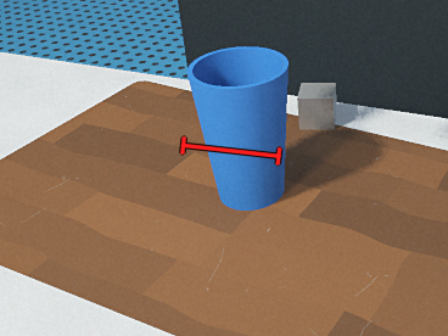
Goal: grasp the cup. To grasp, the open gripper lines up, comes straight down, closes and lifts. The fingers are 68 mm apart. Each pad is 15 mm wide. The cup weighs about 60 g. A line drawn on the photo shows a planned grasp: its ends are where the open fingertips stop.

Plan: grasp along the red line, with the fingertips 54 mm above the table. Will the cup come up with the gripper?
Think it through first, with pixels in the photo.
Open fingertips: [183, 145] and [278, 156]
Way in: clear.
The fingers overlap it by 48 mm from their tips.
They meet a corner or a slope.
That's too steep for friction to hold.
Answer: No.
